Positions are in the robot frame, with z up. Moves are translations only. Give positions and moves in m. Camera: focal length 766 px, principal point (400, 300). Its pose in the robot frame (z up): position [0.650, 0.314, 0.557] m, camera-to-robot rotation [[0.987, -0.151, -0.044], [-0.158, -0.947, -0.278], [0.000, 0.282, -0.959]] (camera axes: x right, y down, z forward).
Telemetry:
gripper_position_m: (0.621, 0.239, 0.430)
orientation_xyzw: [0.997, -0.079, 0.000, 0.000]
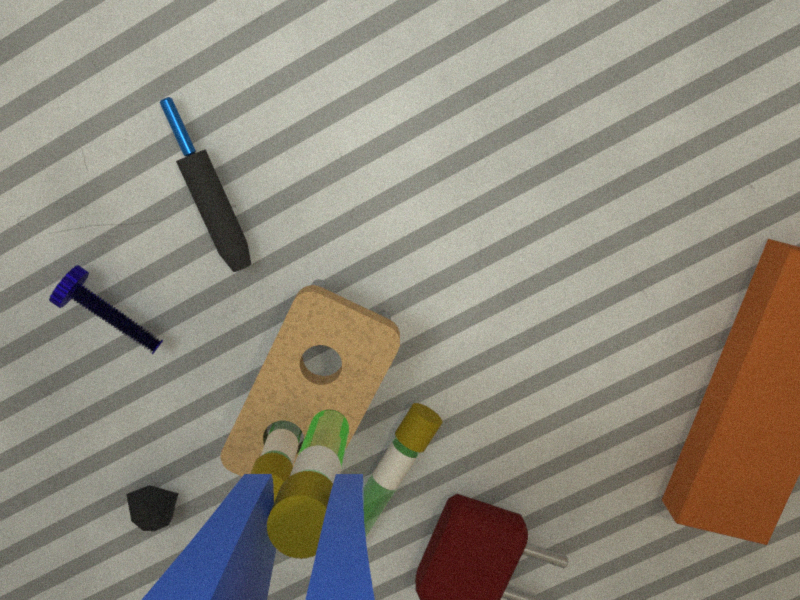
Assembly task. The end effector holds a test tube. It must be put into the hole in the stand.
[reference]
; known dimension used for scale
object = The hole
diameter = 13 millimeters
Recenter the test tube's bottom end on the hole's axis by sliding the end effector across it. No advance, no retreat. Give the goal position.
(0.615, 0.240, 0.430)
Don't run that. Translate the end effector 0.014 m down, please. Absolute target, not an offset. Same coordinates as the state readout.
(0.621, 0.239, 0.416)
